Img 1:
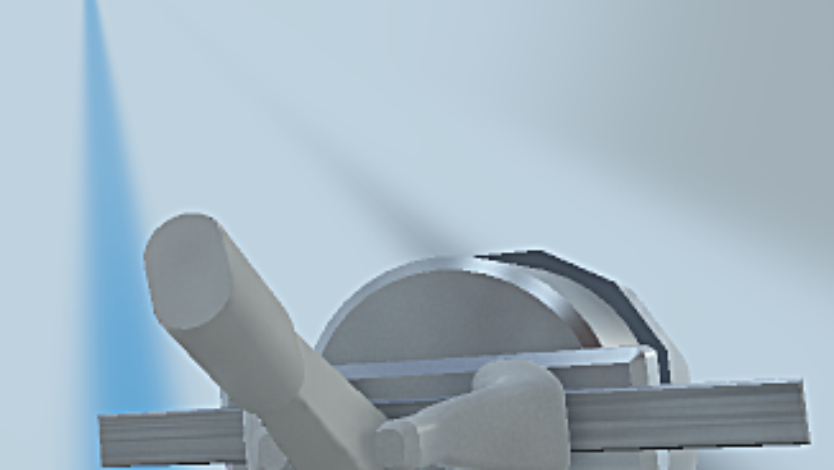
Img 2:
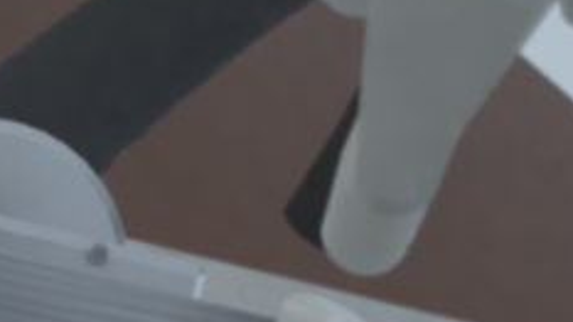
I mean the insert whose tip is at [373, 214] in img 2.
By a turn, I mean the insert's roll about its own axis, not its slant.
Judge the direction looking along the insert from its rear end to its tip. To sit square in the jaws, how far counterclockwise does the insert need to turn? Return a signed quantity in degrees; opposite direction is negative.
19.5

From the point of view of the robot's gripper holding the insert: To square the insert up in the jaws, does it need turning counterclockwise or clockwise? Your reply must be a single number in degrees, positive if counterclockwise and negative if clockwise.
19.5

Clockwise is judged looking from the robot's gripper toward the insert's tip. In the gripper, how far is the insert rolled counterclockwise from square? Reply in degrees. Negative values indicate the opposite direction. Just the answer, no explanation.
-19.5

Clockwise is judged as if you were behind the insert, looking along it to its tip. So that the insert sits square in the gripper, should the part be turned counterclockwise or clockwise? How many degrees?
19.5° counterclockwise
